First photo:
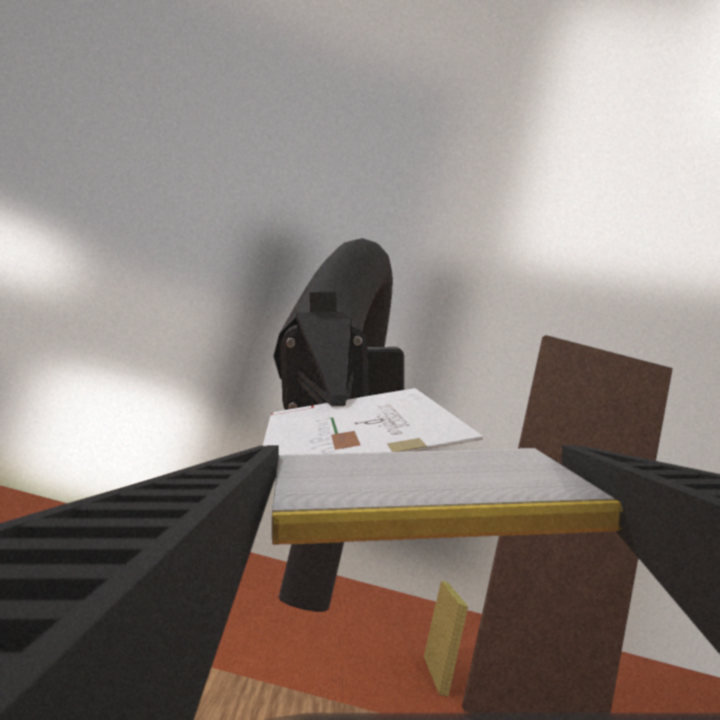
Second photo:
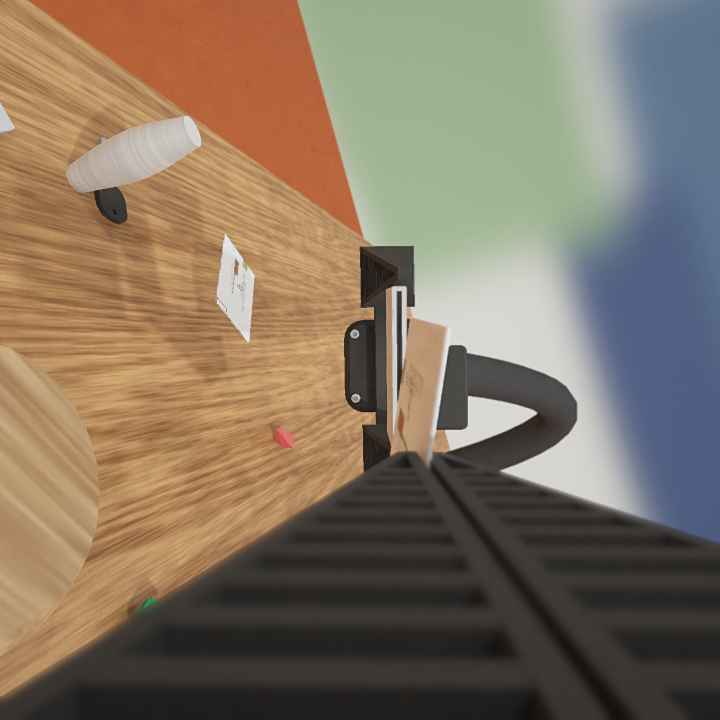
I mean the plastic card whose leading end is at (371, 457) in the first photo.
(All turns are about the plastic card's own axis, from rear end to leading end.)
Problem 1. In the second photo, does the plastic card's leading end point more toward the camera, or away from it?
Away
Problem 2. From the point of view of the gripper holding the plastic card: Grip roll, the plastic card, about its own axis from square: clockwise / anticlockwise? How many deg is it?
7.4° clockwise
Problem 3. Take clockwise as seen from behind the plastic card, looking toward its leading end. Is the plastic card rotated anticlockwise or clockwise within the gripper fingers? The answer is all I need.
Clockwise
